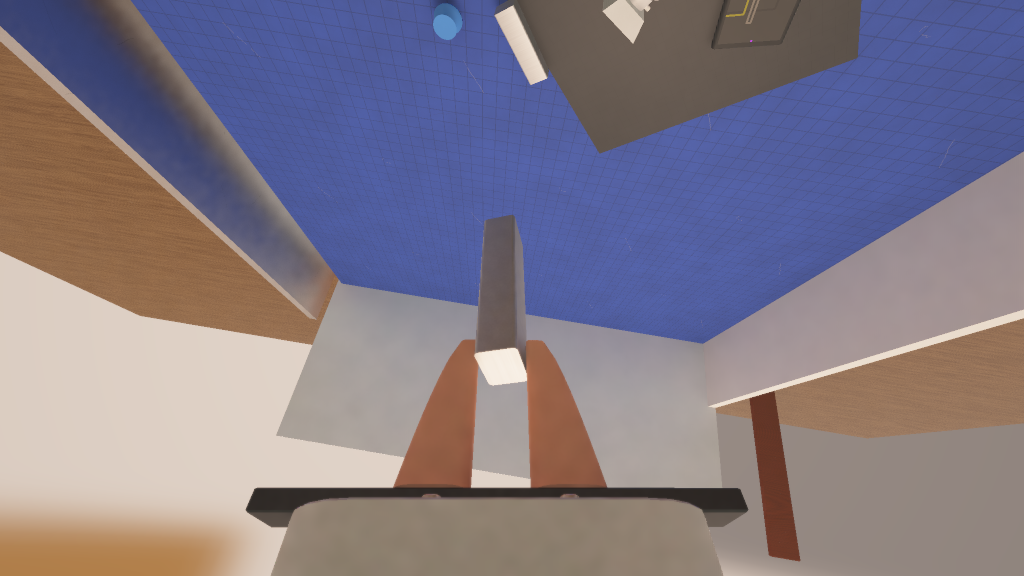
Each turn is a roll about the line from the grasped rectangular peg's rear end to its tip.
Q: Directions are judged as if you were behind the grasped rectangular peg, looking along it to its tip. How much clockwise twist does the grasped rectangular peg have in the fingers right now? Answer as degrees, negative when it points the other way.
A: -14
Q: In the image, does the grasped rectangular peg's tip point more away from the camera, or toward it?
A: Away
